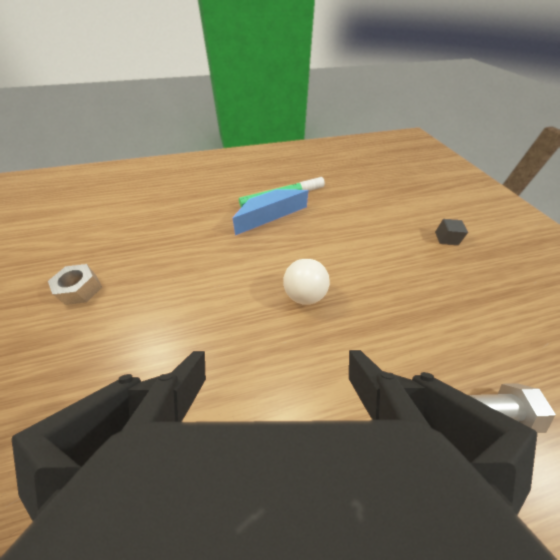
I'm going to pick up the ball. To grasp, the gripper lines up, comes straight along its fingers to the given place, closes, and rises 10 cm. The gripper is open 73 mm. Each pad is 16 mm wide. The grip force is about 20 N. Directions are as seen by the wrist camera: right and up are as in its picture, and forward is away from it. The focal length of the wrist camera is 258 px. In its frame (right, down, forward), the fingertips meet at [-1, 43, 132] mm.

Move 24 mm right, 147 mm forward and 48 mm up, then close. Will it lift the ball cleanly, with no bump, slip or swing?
Yes

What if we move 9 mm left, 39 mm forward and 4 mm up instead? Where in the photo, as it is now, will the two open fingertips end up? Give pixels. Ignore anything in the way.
[208, 340] and [319, 340]

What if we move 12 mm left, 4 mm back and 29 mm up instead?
[178, 309] and [326, 309]

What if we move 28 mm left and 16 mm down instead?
[149, 398] and [293, 397]

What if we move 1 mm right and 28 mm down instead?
[208, 420] and [351, 419]
